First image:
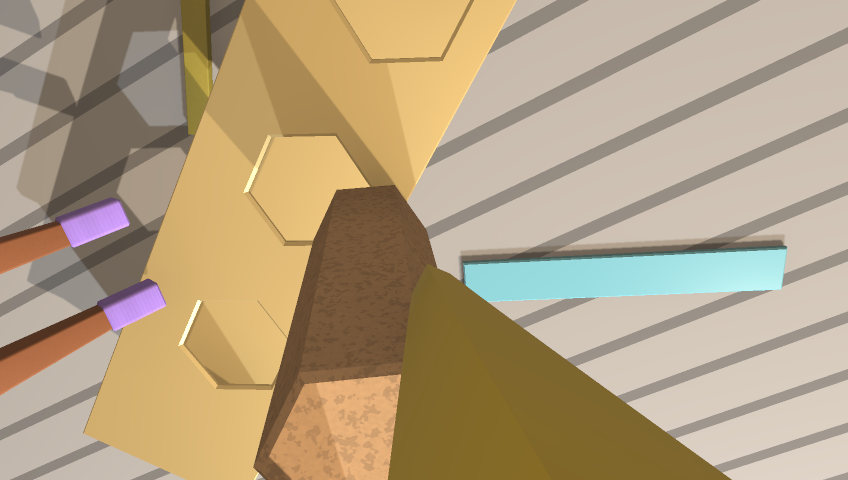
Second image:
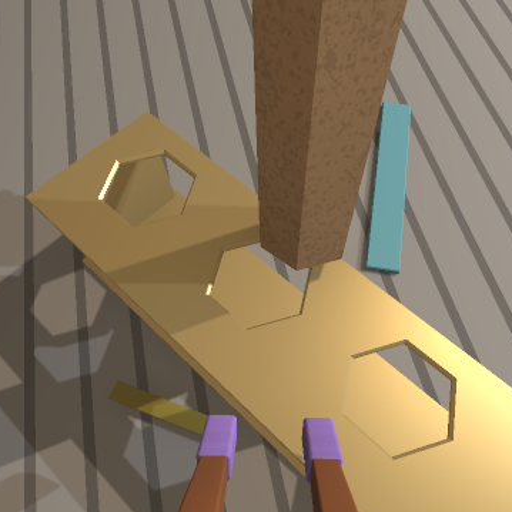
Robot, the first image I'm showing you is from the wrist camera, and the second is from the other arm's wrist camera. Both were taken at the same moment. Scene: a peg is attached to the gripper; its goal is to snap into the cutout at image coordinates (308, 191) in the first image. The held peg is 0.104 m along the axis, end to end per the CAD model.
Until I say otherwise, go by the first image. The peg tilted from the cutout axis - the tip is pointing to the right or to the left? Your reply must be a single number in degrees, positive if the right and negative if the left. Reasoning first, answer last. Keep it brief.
Tip at (370,233)
50 mm back along its center line: (370,302)
If it were straight, that would be at (335,311)
The difference has a component of 35.1 px to the right
At about 4.27 px/mm, that's 35.1 / 4.27 = 8.2 mm
Its back end leans asin(8.2 / 50) = 9° that way, so its tip points to the left
So: -9
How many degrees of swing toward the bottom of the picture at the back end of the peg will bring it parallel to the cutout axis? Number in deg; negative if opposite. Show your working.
Tip at (370,233)
50 mm back along its center line: (370,302)
If it were straight, that would be at (335,311)
The difference has a component of 9.1 px toward the top of the picture
At about 3.83 px/mm, that's 9.1 / 3.83 = 2.4 mm
Its back end leans asin(2.4 / 50) = 3° that way, so its tip points toward the bottom of the picture
So: 3
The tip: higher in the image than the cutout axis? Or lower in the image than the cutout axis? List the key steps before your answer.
Tip at (370,233), cutout at (308,191)
Gap along the axis ≈ 3.8 mm
Pushed straight in, it lands at (372,229)
Its miss has a component of 35.8 px toward the bottom of the picture
Scale that way ≈ 3.04 px/mm
Offset = 35.8 / 3.04 = 11.8 mm
So: lower
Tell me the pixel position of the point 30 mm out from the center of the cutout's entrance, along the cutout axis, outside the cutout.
(279,225)
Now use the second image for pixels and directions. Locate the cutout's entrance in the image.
(260,279)
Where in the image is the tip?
(303,238)
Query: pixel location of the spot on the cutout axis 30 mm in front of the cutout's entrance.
(257,229)
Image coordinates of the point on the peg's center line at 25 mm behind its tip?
(310,179)
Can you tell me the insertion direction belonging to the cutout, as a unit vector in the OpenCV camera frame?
[0.01, 0.33, 0.94]
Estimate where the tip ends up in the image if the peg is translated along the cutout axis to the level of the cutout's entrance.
(302,244)
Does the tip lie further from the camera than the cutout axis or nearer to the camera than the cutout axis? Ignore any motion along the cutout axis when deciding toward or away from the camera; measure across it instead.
further
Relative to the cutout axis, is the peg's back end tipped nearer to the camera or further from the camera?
further
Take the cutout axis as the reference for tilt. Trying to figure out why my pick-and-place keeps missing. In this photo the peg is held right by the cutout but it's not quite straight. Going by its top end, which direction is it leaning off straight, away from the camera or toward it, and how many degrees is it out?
Away from the camera, 10°
